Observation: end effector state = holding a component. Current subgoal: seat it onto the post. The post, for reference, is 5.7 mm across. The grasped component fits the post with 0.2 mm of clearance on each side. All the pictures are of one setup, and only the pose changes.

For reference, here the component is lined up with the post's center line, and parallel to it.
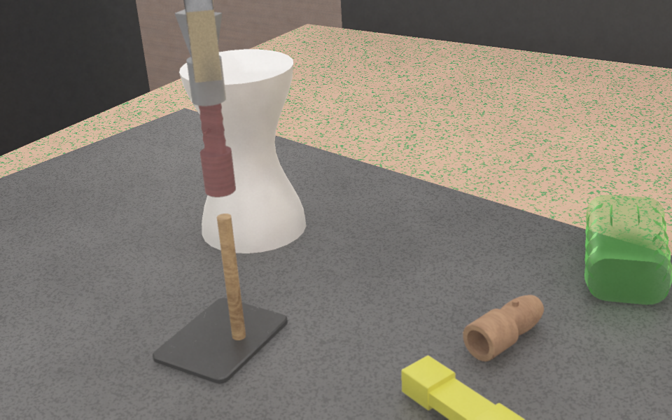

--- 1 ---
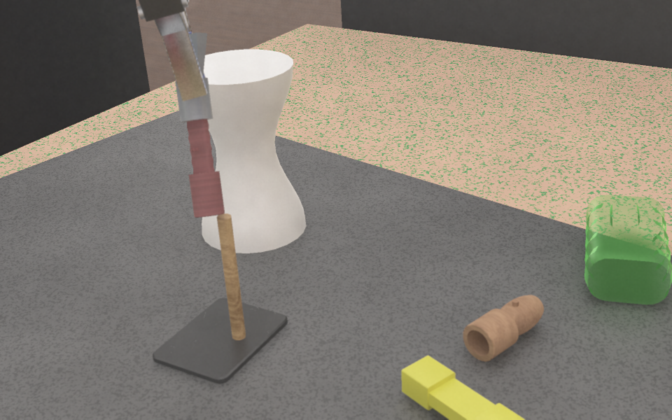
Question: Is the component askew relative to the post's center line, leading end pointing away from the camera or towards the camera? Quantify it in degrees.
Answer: 23° towards
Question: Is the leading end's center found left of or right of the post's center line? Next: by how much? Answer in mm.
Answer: 5.4 mm left
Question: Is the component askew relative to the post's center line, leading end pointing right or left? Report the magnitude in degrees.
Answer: 0°
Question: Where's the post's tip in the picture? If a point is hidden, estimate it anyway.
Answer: (223, 216)
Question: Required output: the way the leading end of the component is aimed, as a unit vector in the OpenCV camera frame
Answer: [0.12, 0.99, 0.07]

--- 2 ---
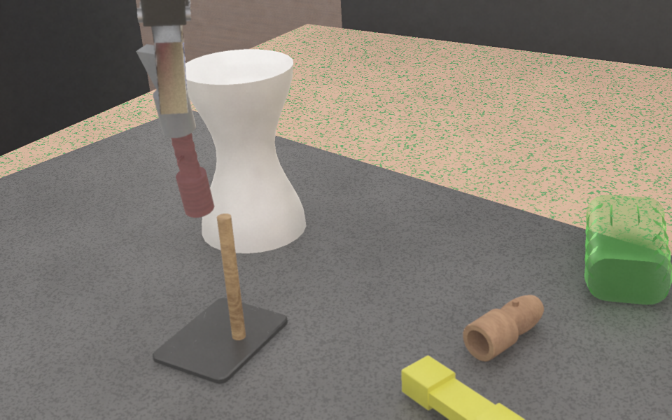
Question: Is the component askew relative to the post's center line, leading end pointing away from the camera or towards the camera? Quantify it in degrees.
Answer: 8° away
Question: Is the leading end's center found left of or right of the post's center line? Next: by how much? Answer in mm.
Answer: 8.9 mm left
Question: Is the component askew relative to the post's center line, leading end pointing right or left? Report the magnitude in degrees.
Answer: 5° right
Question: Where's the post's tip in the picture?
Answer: (223, 216)
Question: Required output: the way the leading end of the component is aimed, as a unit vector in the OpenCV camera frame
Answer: [0.11, 0.81, 0.58]

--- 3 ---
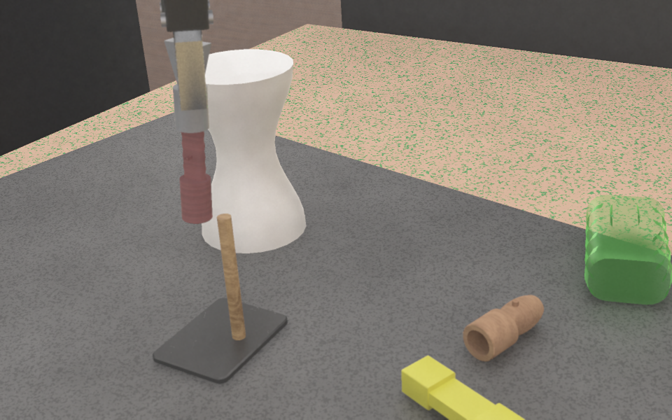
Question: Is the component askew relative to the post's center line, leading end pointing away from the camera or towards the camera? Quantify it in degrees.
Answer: 2° towards
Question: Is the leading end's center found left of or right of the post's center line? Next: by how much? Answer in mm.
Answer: 10.2 mm left
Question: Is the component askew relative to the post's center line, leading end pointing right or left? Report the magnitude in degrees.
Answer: 4° left
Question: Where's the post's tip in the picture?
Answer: (223, 216)
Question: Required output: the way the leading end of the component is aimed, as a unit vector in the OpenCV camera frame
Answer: [-0.02, 0.91, 0.41]

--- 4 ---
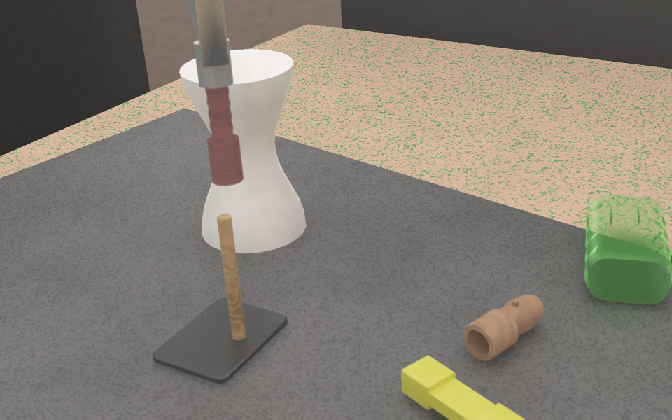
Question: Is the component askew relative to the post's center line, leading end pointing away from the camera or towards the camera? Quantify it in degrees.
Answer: 5° towards
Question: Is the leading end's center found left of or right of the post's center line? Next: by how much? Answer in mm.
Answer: 3.2 mm right
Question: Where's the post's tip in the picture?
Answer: (223, 216)
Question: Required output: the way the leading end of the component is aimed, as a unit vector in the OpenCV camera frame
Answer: [0.07, 0.93, 0.37]

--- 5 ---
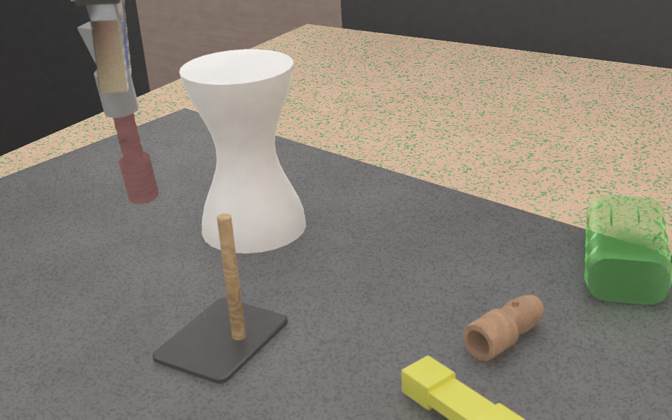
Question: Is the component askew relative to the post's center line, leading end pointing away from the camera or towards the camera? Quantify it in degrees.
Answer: 4° away
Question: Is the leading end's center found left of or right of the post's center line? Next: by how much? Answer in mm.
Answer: 29.2 mm left
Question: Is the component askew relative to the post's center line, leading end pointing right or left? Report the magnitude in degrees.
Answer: 4° right
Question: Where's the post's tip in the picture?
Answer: (223, 216)
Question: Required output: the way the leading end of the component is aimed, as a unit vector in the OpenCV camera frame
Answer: [0.11, 0.85, 0.52]
